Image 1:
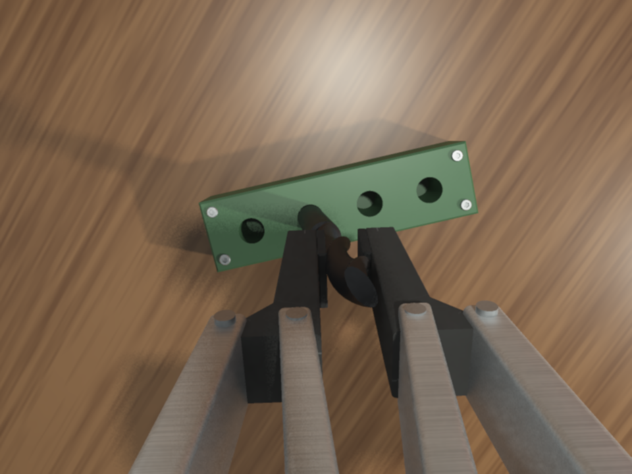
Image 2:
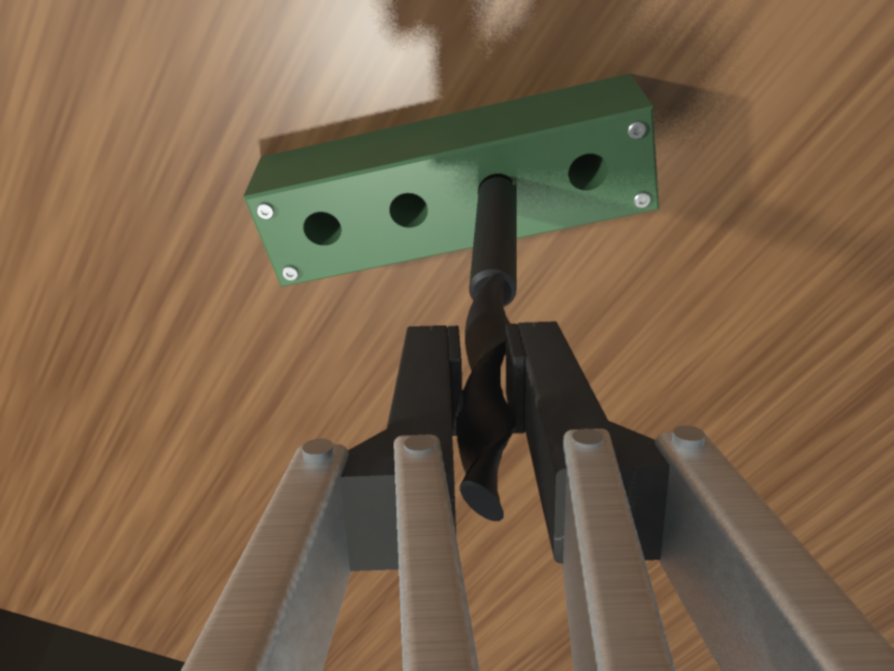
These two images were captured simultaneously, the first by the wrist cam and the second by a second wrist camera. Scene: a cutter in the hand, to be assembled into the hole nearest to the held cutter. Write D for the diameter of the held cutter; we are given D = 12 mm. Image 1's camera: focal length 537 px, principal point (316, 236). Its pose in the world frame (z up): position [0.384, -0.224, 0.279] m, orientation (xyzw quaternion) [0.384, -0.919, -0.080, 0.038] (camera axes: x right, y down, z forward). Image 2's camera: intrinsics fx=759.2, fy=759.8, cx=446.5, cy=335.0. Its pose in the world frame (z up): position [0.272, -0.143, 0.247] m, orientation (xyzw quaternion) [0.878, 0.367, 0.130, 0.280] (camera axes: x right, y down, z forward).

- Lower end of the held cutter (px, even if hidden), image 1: (310, 217)
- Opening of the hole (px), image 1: (310, 217)
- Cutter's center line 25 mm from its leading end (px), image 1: (316, 225)
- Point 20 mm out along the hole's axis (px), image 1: (310, 224)
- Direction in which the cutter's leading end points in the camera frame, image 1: [-0.11, -0.17, 0.98]
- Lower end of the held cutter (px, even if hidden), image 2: (497, 193)
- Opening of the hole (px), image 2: (497, 191)
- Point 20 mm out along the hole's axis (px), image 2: (502, 221)
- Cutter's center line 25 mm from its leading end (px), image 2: (495, 233)
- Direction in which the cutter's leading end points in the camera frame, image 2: [0.08, -0.59, 0.80]
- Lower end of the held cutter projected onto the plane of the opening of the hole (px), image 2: (497, 191)
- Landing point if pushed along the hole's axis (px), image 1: (310, 217)
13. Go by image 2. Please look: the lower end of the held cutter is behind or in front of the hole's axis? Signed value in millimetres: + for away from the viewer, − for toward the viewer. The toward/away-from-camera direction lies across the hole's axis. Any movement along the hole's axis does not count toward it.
0
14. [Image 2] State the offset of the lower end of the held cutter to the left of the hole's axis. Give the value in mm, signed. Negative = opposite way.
0
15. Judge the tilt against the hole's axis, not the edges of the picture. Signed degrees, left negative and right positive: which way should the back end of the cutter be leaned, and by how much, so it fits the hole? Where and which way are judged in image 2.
+6°
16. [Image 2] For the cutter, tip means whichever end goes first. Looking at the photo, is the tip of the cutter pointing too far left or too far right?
It's pointing too far right.
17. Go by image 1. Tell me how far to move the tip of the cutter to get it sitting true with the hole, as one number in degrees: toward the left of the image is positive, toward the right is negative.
-6°
